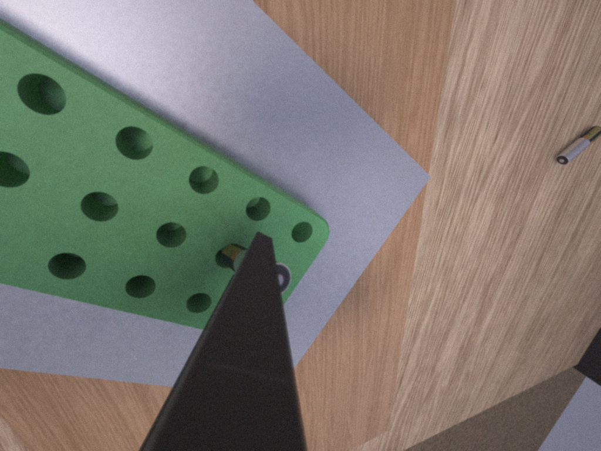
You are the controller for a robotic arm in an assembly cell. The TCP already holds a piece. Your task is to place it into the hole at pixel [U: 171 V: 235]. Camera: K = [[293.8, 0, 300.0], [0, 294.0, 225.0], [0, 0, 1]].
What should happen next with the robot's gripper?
Tilt the piece's rear end 9.8 degrees left and 16.5 degrees away from the camera, pivoting on its tip. Shift the piece 21.4 mm left and 14.5 mm towards the camera. Then guide it straight in.
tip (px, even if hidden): (232, 255)
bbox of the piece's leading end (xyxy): [221, 243, 243, 266]
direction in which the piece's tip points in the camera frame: [-0.51, -0.08, 0.86]
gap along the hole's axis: 3.7 mm
